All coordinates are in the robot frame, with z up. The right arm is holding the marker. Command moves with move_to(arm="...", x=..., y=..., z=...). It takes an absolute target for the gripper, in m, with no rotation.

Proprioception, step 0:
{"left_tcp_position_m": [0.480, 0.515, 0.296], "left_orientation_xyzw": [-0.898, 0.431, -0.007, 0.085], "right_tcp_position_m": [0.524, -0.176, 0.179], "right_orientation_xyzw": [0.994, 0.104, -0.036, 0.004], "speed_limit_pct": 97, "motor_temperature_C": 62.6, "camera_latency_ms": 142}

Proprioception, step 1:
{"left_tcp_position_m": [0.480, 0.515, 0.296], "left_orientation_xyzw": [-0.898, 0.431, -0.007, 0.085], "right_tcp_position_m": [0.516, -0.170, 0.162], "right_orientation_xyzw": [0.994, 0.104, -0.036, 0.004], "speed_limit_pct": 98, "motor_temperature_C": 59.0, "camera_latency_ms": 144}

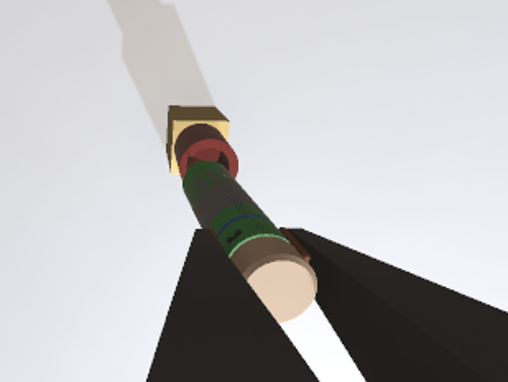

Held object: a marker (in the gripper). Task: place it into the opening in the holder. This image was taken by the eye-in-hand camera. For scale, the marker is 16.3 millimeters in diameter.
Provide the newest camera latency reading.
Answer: 144 ms
